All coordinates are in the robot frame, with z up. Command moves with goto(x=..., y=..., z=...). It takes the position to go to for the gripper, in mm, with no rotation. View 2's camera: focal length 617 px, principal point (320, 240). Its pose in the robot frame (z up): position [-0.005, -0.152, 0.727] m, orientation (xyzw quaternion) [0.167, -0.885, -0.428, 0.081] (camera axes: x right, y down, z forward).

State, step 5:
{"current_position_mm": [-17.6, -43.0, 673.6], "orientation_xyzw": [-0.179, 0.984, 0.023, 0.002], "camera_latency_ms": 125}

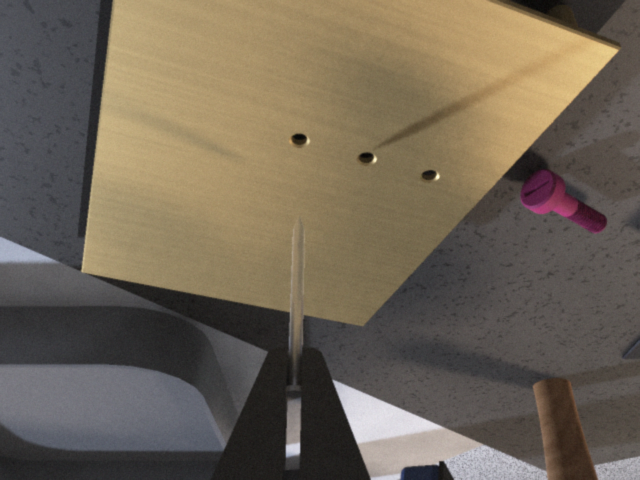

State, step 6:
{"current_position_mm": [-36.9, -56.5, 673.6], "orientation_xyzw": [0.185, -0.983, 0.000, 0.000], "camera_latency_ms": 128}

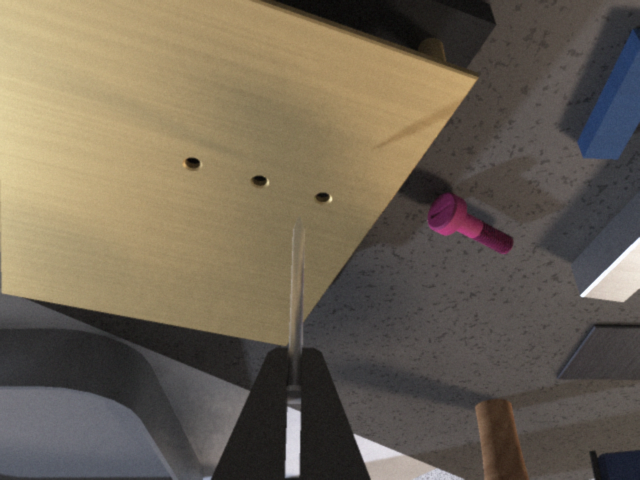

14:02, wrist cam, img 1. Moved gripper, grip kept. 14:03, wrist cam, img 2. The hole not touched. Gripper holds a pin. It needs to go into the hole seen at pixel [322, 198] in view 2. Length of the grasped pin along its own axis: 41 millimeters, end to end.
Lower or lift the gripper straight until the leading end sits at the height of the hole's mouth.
goto(x=-36.9, y=-56.5, z=664.7)
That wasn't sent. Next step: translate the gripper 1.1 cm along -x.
goto(x=-47.9, y=-56.5, z=673.6)
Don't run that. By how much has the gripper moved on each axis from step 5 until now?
[-19.3, -13.5, 0.0]
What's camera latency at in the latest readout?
128 ms
